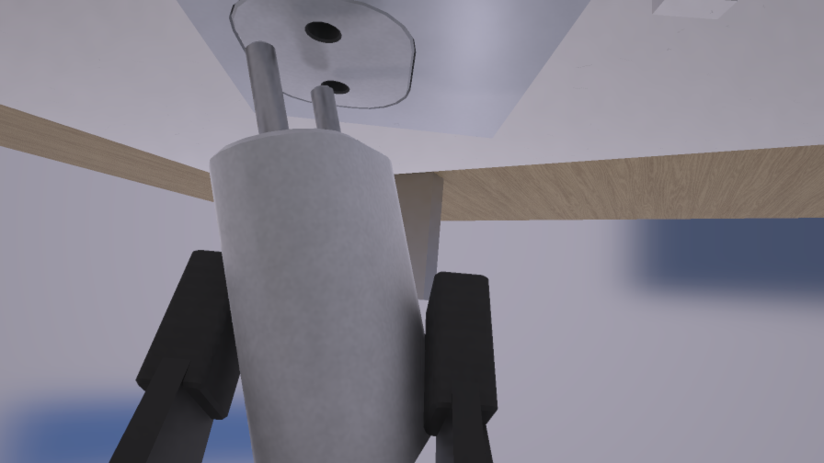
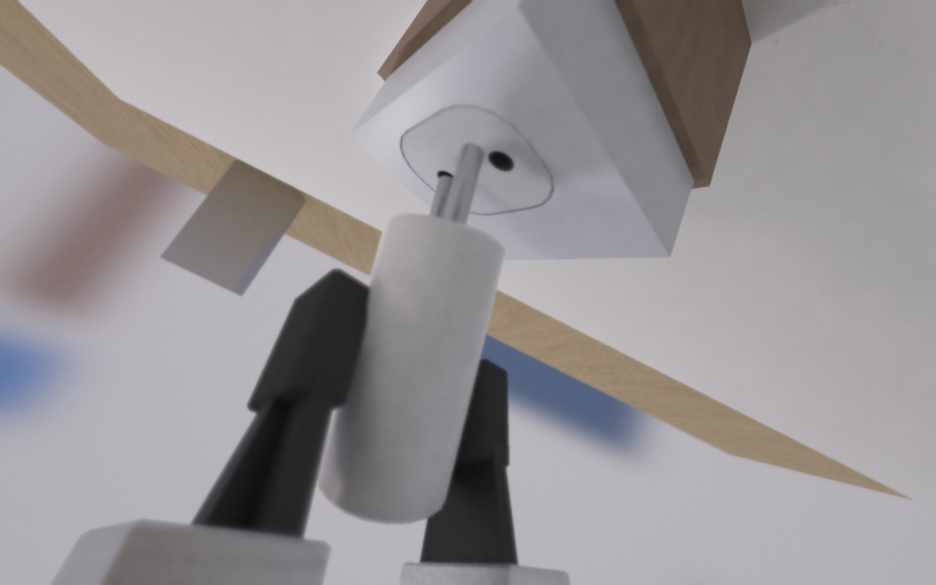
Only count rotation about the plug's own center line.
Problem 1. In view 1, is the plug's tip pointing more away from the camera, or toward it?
away
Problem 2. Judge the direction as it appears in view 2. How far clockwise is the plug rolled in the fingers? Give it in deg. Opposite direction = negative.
-20
